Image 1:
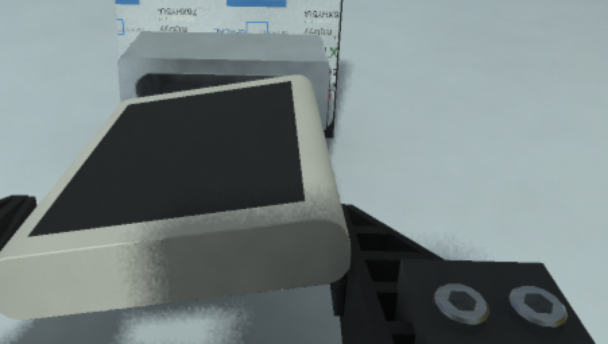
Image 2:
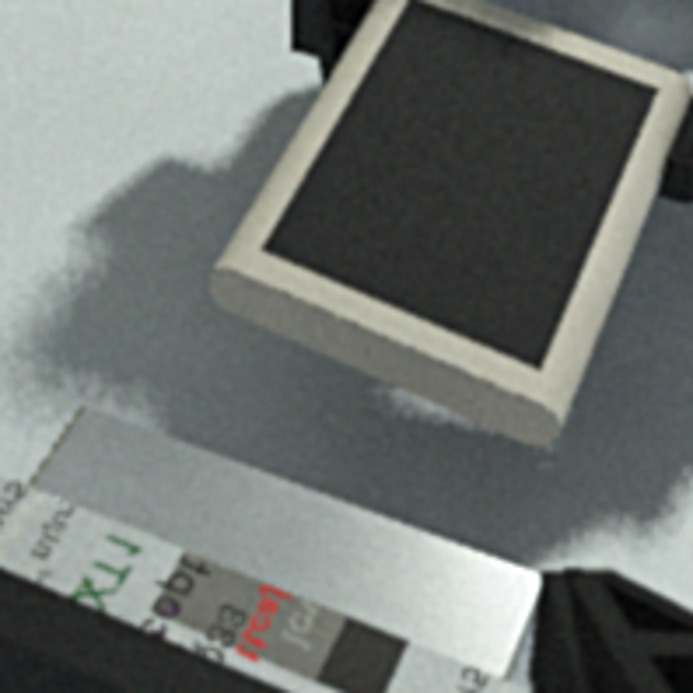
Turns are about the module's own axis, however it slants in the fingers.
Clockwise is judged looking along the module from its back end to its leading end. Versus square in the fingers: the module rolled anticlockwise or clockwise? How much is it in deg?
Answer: 10° anticlockwise
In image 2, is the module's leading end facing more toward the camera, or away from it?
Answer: toward
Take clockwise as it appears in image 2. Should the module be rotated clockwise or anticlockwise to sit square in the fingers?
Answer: anticlockwise
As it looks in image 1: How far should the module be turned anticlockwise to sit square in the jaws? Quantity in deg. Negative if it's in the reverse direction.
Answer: -10
